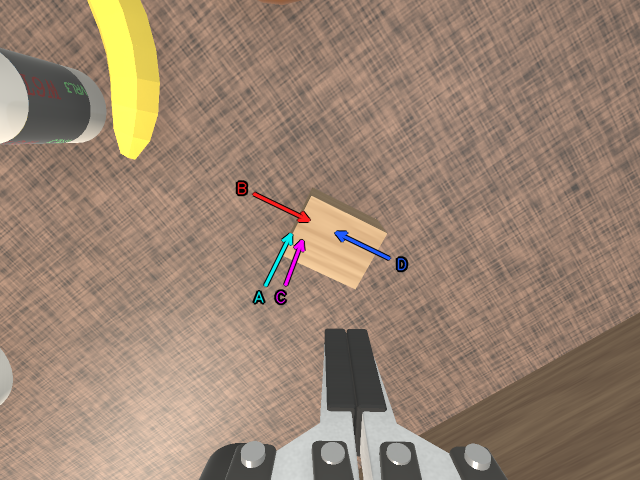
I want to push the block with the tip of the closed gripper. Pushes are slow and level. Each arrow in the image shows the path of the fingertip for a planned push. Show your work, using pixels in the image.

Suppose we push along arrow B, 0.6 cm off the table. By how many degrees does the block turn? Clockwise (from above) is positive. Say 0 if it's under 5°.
Center of mass: (333, 236)
Path: (254, 194) to (308, 220)
The line of the push goes through the center of mass.
That leaves almost no lever to turn it.
Answer: 0
